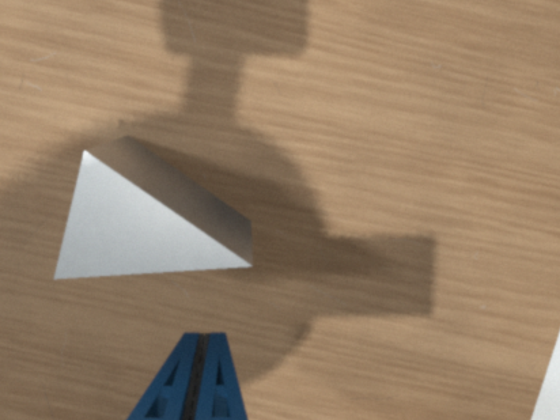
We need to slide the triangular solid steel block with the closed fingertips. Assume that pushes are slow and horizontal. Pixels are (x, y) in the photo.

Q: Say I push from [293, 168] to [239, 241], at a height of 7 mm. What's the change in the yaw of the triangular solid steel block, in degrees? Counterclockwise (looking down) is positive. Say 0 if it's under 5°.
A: -34
